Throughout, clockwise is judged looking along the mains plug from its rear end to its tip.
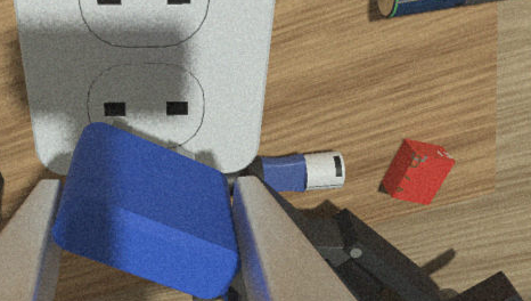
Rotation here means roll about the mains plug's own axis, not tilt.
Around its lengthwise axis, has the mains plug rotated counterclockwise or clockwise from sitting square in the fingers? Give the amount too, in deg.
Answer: clockwise, 25 degrees
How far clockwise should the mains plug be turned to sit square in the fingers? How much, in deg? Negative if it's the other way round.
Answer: -25
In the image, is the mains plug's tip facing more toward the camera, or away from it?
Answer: away
